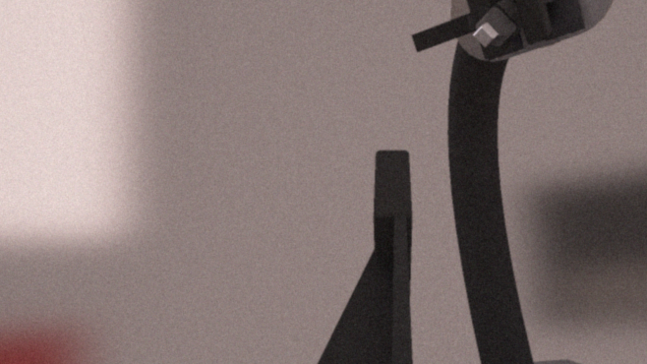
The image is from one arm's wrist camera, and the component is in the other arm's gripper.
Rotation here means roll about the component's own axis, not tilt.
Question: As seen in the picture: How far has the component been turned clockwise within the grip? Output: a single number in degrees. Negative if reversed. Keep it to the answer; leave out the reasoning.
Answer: -27
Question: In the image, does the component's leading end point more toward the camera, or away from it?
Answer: Toward
